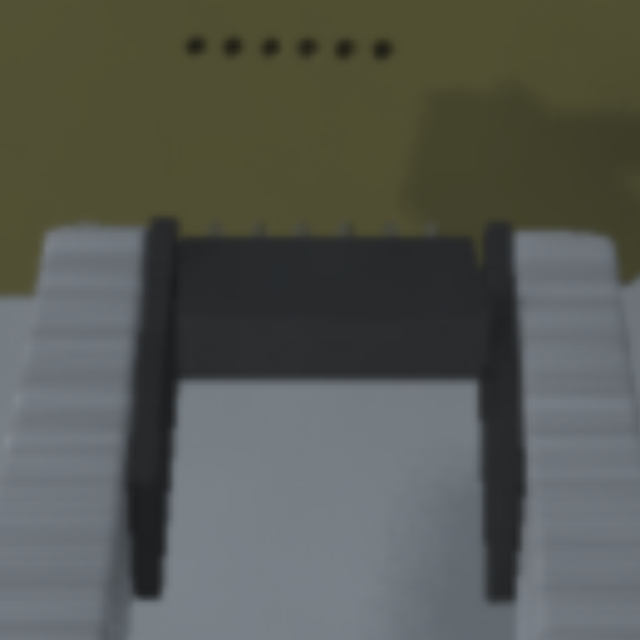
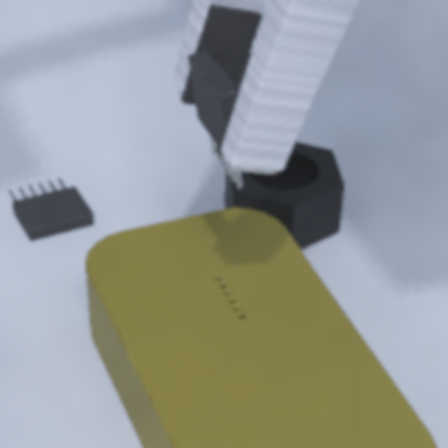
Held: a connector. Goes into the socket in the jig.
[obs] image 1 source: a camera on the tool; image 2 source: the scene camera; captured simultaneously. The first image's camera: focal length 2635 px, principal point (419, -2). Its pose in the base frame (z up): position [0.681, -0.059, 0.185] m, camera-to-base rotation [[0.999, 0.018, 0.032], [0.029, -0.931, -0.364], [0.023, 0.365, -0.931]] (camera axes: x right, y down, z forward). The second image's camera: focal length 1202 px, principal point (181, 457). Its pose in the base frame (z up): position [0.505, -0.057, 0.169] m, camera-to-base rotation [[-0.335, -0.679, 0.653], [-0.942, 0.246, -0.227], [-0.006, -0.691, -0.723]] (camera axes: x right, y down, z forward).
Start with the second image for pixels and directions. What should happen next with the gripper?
Tilt the connector's back end 8° right, pivoting on its leading end. Move the connector 1.2 mm right and 2.3 mm closer to the camera. Then slide it straight in.
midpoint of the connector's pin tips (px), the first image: (324, 228)
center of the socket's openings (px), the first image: (290, 48)
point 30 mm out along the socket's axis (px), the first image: (278, 248)
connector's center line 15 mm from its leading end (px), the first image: (331, 318)
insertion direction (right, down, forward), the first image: [-0.02, -0.36, 0.93]
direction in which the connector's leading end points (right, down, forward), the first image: [-0.06, -0.23, 0.97]
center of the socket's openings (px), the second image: (229, 297)
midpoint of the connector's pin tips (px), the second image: (227, 169)
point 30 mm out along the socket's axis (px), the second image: (233, 166)
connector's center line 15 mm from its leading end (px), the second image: (216, 96)
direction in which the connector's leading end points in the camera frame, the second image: [0.15, 0.67, 0.72]
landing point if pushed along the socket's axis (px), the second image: (224, 289)
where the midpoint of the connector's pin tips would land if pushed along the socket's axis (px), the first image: (328, 46)
